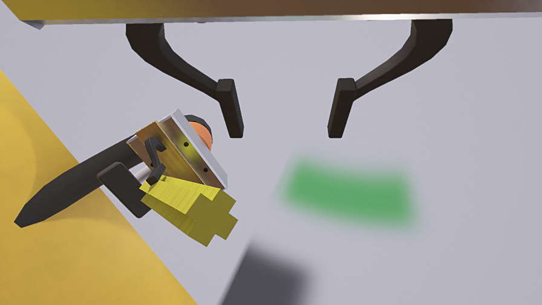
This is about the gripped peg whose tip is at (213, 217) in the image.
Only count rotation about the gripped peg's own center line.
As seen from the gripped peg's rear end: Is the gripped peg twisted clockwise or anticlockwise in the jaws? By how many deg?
14° clockwise
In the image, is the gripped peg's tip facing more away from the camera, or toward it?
Toward
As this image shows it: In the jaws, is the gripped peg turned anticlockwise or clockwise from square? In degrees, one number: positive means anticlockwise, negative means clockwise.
14
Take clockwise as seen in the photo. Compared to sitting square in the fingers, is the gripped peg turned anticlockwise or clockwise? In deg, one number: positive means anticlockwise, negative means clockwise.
14
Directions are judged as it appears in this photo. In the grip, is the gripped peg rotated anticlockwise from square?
Yes
